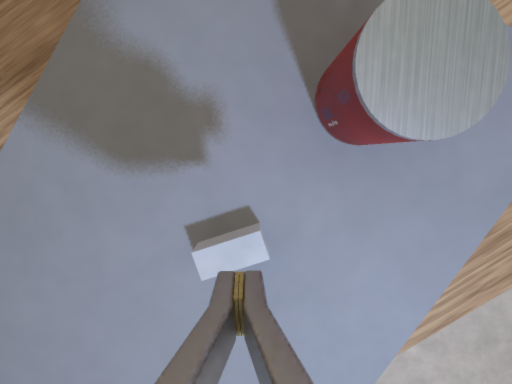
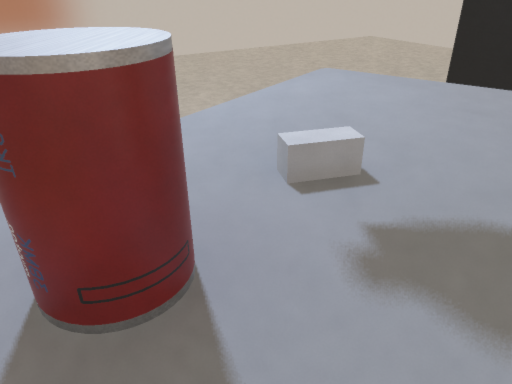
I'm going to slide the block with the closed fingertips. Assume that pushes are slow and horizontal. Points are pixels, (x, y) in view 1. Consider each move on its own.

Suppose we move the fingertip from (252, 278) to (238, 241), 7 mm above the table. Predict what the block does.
It slides, and turns counterclockwise by about 25° (seen from above).

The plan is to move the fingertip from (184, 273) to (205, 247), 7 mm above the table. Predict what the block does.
It slides, and turns clockwise by about 15° (seen from above).

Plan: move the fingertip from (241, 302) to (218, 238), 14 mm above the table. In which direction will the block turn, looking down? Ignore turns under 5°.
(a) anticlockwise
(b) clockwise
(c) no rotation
b

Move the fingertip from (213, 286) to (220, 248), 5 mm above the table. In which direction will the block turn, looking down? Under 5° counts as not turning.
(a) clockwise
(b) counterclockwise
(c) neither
a

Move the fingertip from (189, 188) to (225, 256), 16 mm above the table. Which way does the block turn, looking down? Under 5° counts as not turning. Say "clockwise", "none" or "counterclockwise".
counterclockwise

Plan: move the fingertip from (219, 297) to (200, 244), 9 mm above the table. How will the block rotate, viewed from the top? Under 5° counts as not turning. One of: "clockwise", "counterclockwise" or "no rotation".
clockwise

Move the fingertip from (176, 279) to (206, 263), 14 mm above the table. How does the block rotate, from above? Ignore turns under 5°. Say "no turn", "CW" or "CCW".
no turn

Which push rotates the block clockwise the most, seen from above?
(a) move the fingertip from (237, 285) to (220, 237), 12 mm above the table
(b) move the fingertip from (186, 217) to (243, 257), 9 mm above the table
(a)
